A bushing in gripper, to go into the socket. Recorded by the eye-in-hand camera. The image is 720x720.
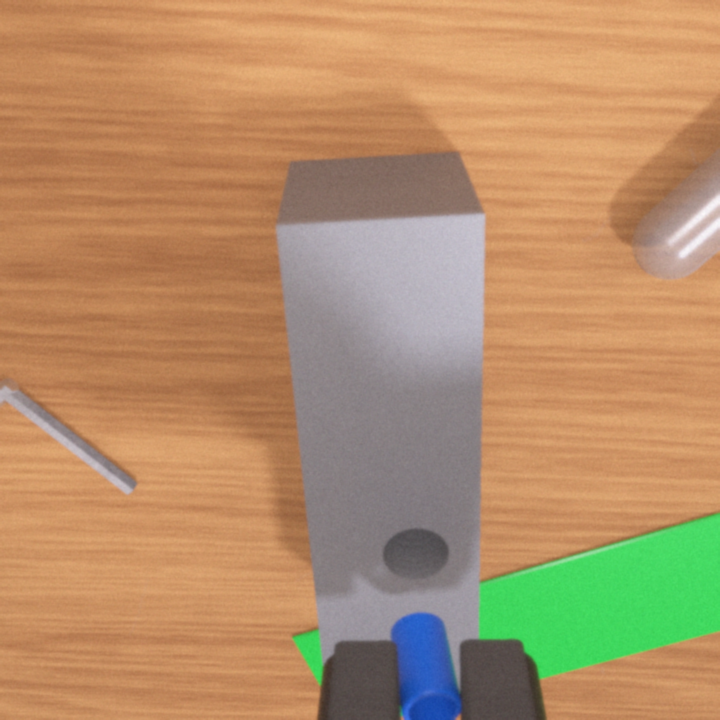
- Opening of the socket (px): (415,554)
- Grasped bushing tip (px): (417,631)
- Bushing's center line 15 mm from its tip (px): (432,710)
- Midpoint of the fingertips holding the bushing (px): (429,682)
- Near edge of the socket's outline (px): (413,528)
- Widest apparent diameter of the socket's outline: 66 px
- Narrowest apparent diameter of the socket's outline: 51 px
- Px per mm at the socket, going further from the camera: 4.5
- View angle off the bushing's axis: 50°
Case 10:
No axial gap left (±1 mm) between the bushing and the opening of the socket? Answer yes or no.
No
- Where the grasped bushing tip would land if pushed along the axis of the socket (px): (413,587)
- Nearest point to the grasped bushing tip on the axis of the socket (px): (420,597)
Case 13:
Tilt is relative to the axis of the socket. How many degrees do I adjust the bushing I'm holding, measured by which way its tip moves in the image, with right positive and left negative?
4°
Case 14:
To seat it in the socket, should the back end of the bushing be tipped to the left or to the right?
left
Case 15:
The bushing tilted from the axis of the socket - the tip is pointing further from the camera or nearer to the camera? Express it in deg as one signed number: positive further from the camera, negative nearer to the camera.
-4
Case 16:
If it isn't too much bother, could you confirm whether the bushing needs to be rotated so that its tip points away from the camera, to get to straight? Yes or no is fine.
Yes
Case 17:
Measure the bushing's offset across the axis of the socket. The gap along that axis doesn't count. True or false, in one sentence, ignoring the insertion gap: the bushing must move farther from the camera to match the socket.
False, it must not move farther from the camera.
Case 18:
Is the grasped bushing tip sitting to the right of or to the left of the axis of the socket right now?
Left
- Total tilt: 6°
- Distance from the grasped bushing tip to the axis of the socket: 7.6 mm
